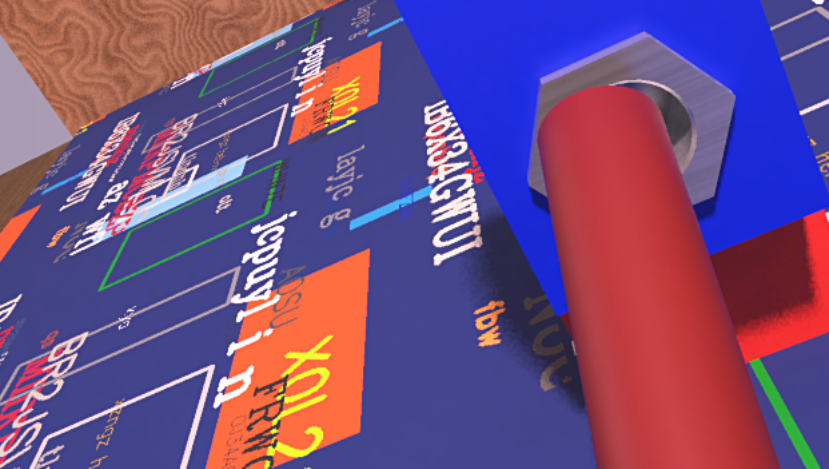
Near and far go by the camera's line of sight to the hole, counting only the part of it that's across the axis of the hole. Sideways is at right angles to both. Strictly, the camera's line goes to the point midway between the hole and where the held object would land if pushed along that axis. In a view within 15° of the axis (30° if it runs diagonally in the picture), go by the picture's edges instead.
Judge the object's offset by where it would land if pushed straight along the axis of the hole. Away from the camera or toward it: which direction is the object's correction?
Away from the camera.
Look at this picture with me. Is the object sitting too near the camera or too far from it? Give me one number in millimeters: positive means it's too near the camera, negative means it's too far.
+8.1 mm
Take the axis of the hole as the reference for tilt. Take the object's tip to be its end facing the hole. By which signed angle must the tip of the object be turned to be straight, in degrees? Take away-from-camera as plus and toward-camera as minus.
+16°
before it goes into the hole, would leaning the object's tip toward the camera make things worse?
yes
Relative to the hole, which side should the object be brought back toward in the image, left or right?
Right
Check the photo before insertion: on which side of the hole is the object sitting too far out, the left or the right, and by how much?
The left, 4.4 mm
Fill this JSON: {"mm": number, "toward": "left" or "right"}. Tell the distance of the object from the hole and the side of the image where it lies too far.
{"mm": 4.4, "toward": "left"}
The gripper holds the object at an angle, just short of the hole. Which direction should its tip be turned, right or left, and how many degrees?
Left, 7 degrees
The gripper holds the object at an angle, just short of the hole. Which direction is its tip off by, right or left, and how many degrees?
Right, 7 degrees
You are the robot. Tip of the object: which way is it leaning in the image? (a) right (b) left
a
